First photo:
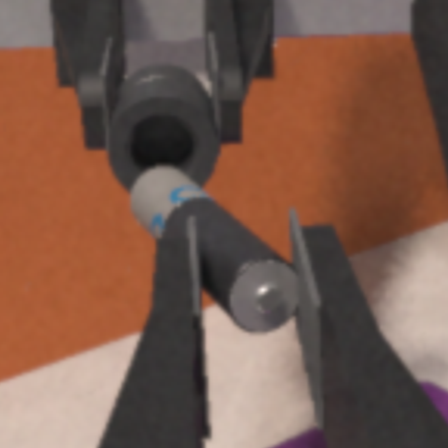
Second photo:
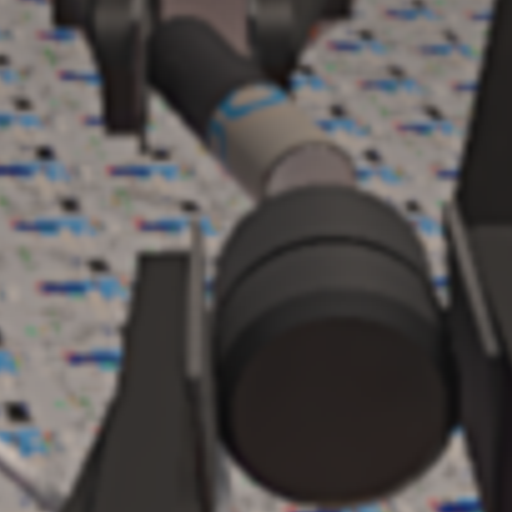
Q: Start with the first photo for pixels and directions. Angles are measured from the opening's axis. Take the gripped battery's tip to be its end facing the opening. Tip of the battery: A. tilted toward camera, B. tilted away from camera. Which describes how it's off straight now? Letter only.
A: B
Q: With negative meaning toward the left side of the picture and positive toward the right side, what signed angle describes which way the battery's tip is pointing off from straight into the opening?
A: -18°
